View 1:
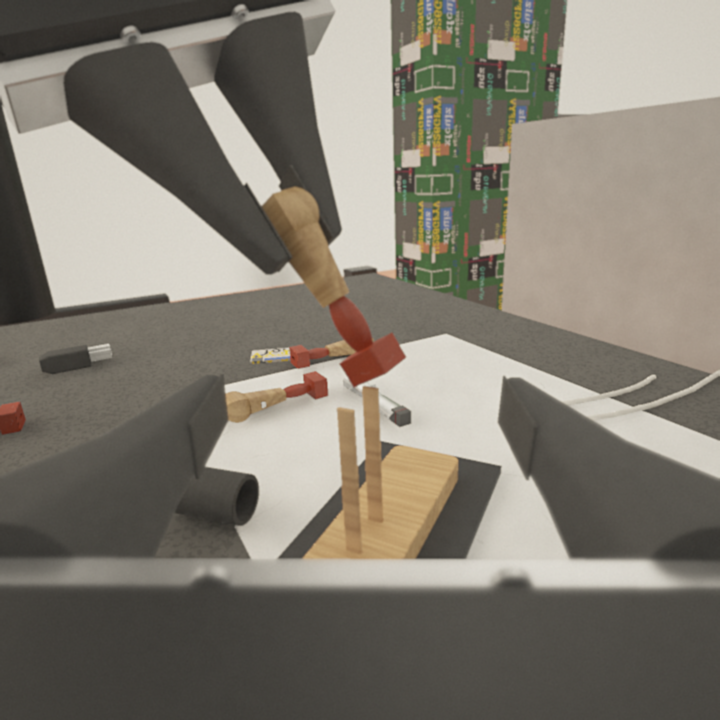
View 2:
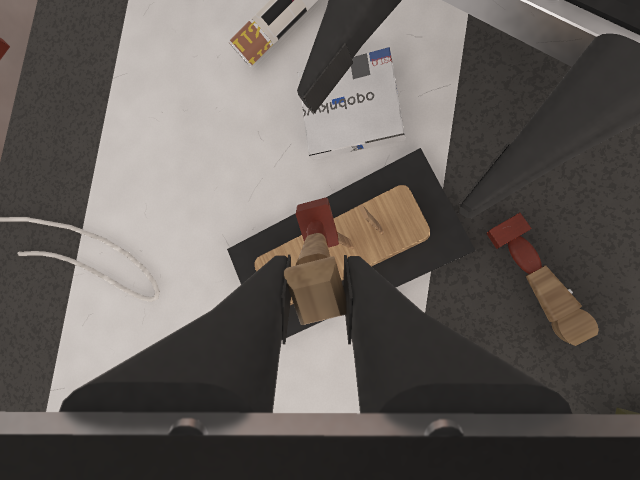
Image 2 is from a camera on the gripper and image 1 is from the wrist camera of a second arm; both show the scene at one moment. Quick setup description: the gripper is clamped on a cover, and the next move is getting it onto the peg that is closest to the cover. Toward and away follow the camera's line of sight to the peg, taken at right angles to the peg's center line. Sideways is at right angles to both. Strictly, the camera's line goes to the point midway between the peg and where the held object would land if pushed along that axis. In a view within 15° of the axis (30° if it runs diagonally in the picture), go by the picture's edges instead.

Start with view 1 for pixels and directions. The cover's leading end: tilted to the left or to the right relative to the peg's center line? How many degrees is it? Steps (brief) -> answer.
Leading end at (380, 372)
50 mm back along its center line: (297, 234)
If it were straight, that would be at (374, 208)
The difference has a component of 81.6 px to the left
At about 3.39 px/mm, that's 81.6 / 3.39 = 24.1 mm
Its back end leans asin(24.1 / 50) = 29° that way, so its leading end points to the right
Answer: right, 29°
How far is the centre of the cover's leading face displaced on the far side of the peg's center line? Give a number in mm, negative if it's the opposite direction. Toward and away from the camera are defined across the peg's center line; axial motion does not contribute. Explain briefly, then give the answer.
View 1: leading end at (380, 372), peg at (370, 387)
View 2: leading end at (317, 220), peg at (325, 231)
Let g be the gap along the axis, d the offset away from view 1's camera, and s the offset to the right in view 1
s ≈ 3.3 mm
In view 1 it looks 4.5 mm out along the axis: 0.92 g + 0.4 d = 4.5
In view 2 it looks -2.3 mm across the axis (down is positive): 0.98 d - 0.2 s = -2.3
Solving: g = 5.6 mm, d = -1.7 mm
Answer: -1.7
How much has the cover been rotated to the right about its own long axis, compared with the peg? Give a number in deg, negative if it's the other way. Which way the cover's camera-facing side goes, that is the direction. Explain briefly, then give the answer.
Across its leading end, its midline runs from (368, 381) to (390, 364)
Matched to the peg, that would run from (371, 380) to (387, 366)
So it's rolled about 13° to the left
Answer: -13
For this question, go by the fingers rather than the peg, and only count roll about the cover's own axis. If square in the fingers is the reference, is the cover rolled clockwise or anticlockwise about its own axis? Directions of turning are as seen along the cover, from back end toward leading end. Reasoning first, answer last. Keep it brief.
Across its leading end, its midline runs from (368, 381) to (390, 364)
Square in the fingers, that would run from (365, 382) to (393, 363)
So it's rolled about 16° anticlockwise
Answer: anticlockwise
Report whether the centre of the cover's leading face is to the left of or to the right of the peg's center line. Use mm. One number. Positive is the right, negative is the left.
3.3
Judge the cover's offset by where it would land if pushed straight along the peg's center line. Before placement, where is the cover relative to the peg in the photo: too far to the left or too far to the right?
It's too far to the right.
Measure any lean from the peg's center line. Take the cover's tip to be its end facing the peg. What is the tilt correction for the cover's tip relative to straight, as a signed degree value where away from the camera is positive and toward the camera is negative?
+14°
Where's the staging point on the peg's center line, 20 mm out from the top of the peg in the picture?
(368, 328)
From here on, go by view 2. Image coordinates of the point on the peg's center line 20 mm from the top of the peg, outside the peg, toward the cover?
(310, 223)
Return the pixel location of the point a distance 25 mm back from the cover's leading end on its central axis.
(317, 245)
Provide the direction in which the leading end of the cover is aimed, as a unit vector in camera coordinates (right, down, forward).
[0.00, -0.37, 0.93]
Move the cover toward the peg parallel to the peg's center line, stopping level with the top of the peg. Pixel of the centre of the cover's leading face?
(321, 222)
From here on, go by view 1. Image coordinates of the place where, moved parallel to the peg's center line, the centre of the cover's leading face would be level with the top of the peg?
(380, 389)
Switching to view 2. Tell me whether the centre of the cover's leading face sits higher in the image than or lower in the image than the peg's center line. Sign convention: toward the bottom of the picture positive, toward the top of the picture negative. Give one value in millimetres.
-2.2
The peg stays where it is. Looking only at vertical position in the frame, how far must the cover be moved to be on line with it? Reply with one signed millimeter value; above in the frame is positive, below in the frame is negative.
-2.2 mm
